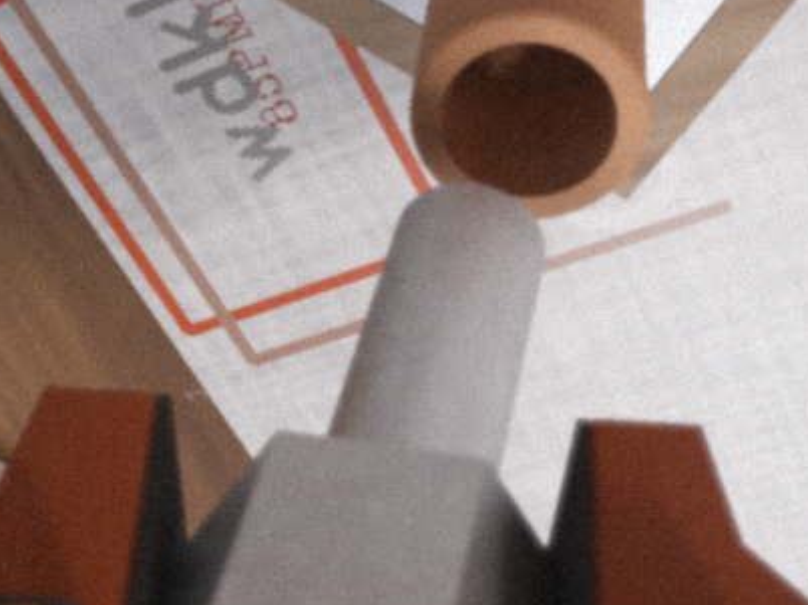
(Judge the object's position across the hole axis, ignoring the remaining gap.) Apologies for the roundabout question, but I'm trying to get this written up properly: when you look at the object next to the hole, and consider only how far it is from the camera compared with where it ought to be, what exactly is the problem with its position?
It's too far from the camera

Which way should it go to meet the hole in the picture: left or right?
Right

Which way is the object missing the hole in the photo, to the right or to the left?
It's missing it to the left.

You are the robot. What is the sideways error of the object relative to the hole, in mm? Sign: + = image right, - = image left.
-3.9 mm

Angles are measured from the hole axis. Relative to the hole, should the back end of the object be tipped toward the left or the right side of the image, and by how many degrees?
Toward the right side, 5.6 degrees

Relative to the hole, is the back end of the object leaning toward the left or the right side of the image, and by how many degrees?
Toward the left side, 5.6 degrees

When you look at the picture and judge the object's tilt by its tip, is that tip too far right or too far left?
The tip is too far right.
